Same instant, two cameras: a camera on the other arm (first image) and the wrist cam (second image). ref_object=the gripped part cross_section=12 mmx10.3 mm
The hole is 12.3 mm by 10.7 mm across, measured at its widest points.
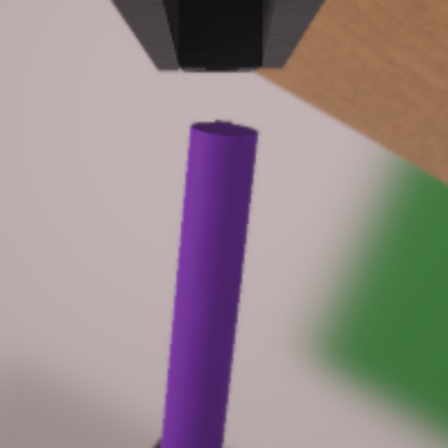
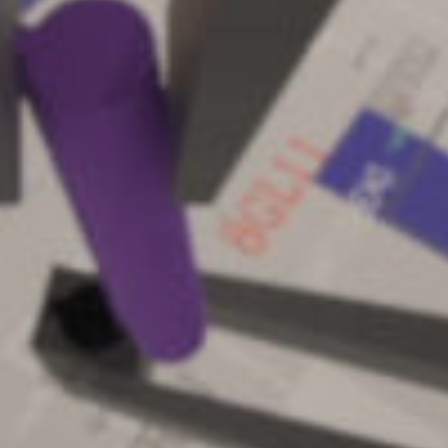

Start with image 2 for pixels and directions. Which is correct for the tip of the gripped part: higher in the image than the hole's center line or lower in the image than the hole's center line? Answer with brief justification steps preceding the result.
Tip at [170, 329], hole at [93, 317]
Gap along the axis ≈ 9.2 mm
Pushed straight in, it lands at [169, 340]
Its miss has a component of 22.8 px toward the bottom of the picture
Scale that way ≈ 6.67 px/mm
Offset = 22.8 / 6.67 = 3.4 mm
=> lower
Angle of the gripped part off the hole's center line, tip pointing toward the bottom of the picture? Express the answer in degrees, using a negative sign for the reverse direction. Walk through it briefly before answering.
Tip at [170, 329]
50 mm back along its center line: [125, 173]
If it were straight, that would be at [179, 237]
The difference has a component of 66.2 px toward the top of the picture
At about 10.1 px/mm, that's 66.2 / 10.1 = 6.6 mm
Its rear end leans asin(6.6 / 50) = 8° that way, so its tip points toward the bottom of the picture
=> 8
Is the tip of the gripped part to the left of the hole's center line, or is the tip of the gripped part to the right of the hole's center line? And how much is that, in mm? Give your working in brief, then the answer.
Tip at [170, 329], hole at [93, 317]
Gap along the axis ≈ 9.2 mm
Pushed straight in, it lands at [169, 340]
Its miss has a component of 75.7 px to the right
Scale that way ≈ 6.77 px/mm
Offset = 75.7 / 6.77 = 11.2 mm
=> 11.2 mm right
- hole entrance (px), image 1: [219, 70]
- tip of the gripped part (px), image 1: [224, 128]
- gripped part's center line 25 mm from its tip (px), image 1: [208, 283]
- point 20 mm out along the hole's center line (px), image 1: [219, 187]
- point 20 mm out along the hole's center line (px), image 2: [85, 289]
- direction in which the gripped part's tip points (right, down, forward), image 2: [0.13, 0.31, 0.94]
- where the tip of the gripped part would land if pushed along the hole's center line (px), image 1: [224, 67]
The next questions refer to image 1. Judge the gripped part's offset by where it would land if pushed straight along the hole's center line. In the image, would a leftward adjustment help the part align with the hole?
Yes
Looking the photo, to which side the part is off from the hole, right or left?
Right
